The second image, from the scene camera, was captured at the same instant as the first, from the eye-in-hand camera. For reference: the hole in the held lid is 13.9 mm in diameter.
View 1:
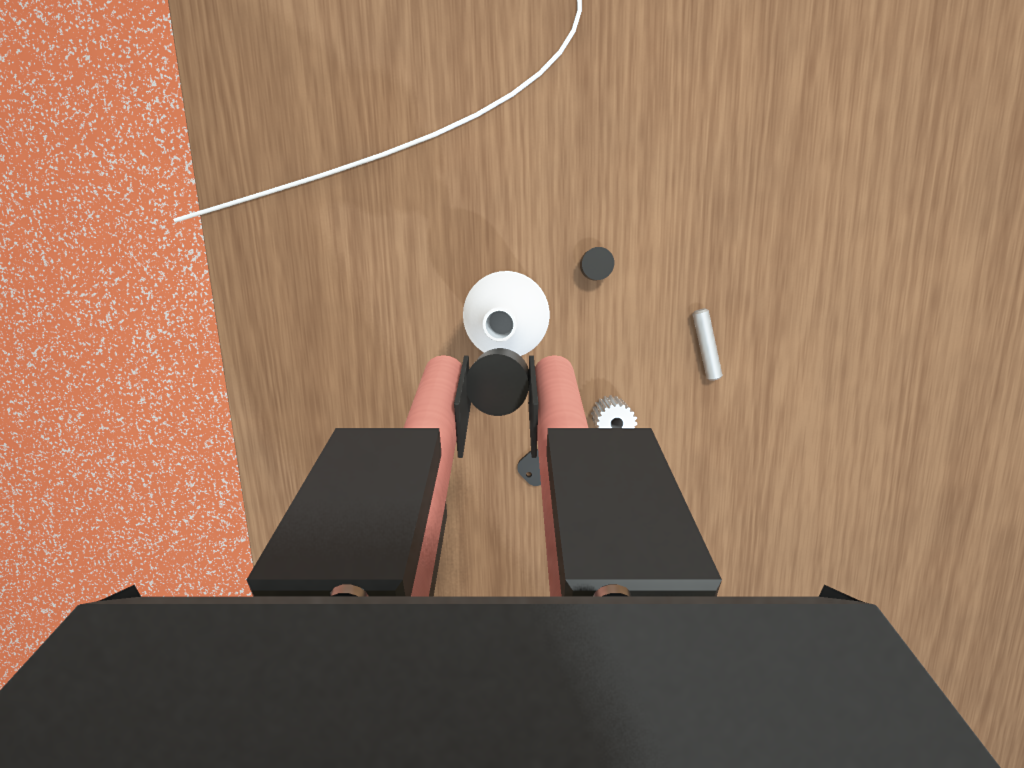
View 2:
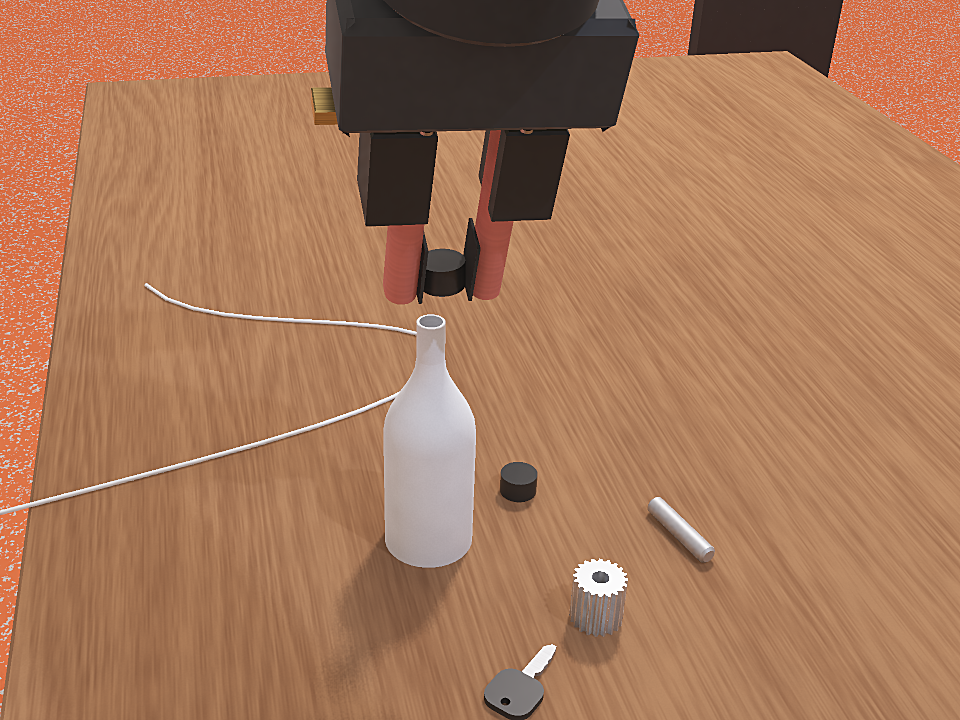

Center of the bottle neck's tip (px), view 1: (499, 324)
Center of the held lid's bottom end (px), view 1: (500, 377)
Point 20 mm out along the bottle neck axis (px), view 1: (496, 329)
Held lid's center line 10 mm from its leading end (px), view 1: (497, 384)
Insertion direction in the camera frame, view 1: [0.03, -0.20, 0.98]
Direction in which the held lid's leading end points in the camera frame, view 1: [0.07, -0.23, 0.97]
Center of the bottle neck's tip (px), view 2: (431, 321)
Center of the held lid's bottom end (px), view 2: (442, 285)
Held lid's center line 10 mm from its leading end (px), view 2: (441, 263)
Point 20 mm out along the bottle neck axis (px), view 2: (431, 279)
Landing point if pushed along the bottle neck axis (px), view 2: (441, 338)
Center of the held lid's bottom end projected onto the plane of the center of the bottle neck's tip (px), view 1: (504, 364)
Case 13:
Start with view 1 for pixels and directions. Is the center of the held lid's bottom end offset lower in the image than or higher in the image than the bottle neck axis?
Lower
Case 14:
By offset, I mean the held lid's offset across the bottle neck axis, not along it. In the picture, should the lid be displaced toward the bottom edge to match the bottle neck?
No
